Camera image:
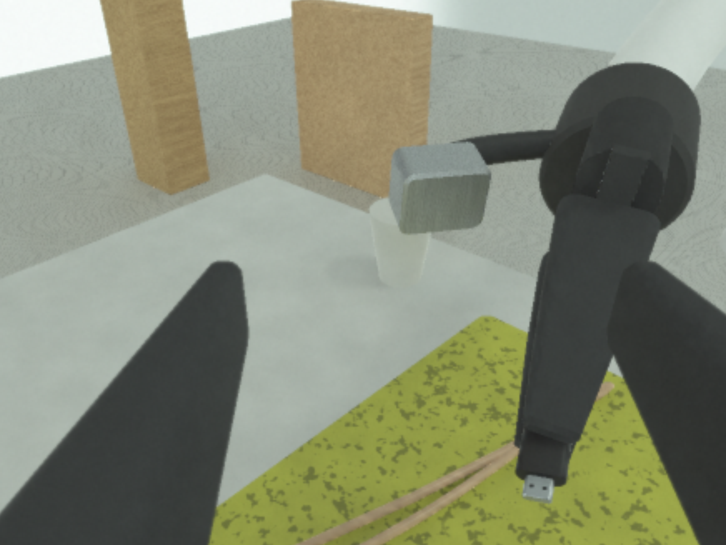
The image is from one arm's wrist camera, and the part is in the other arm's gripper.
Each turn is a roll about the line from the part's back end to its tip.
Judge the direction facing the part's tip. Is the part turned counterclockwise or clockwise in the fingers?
counterclockwise

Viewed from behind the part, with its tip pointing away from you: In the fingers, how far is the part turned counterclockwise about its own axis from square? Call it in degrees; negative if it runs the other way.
-13.7

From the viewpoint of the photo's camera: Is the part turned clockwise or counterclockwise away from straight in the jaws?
counterclockwise
